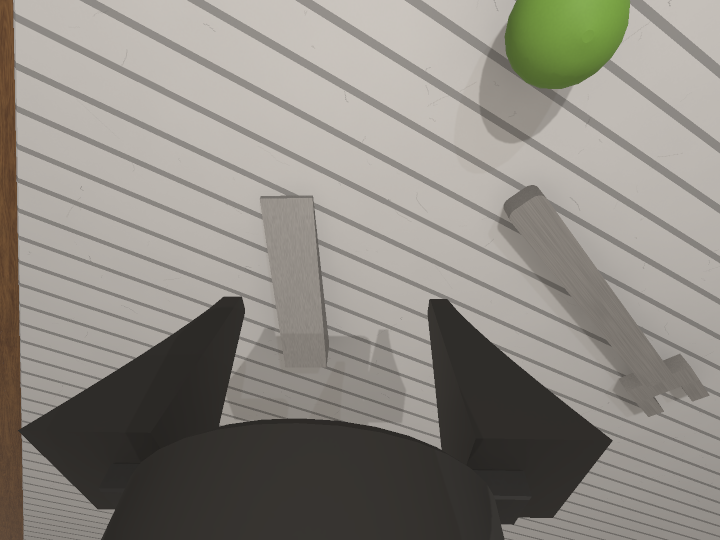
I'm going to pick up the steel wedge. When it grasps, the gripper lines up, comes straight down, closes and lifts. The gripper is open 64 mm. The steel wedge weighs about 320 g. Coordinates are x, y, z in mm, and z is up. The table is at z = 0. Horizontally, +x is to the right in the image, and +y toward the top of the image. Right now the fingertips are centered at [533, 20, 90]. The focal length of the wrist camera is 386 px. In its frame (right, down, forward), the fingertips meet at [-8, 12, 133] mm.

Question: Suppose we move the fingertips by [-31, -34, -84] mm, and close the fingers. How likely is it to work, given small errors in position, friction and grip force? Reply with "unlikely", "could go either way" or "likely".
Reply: could go either way
